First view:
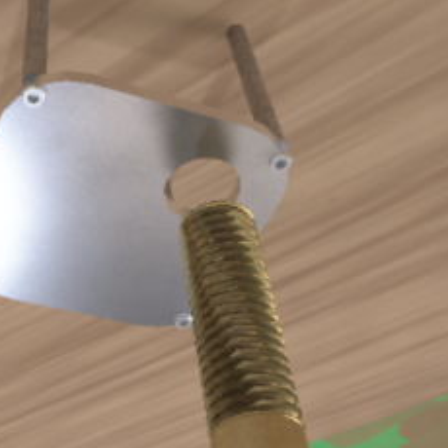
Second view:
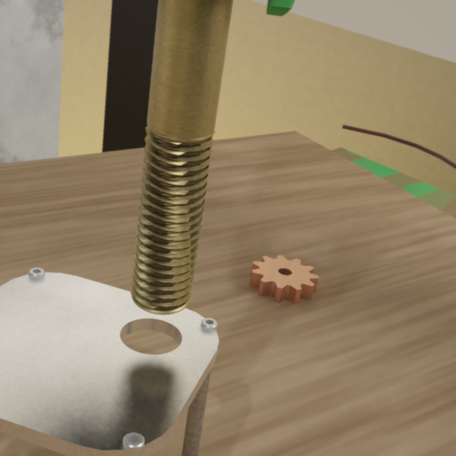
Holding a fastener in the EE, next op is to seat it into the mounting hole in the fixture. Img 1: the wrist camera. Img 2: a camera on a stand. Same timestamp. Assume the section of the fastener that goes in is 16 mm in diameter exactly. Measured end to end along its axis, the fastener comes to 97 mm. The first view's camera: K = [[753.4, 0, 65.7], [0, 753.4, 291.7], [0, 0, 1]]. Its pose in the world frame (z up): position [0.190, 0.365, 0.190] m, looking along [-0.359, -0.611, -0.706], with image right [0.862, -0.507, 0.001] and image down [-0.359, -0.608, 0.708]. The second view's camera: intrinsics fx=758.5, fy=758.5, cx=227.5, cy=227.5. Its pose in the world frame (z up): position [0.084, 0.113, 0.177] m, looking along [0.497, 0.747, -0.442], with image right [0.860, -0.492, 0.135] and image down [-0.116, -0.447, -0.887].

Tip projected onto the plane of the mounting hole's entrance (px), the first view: (208, 189)
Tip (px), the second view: (160, 297)
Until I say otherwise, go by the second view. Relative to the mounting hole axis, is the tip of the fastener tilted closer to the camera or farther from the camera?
Farther
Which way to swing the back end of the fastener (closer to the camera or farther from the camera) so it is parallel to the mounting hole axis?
Farther
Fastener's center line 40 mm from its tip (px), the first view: (247, 389)
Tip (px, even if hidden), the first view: (216, 225)
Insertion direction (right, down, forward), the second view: [-0.14, 0.89, 0.44]
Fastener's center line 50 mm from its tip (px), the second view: (181, 122)
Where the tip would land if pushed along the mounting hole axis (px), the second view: (156, 336)
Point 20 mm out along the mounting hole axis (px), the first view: (214, 251)
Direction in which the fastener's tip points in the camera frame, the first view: [-0.01, -0.77, 0.64]
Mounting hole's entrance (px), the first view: (202, 190)
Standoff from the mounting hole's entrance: 12.2 mm
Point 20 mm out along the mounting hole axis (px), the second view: (158, 271)
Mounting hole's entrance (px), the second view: (151, 335)
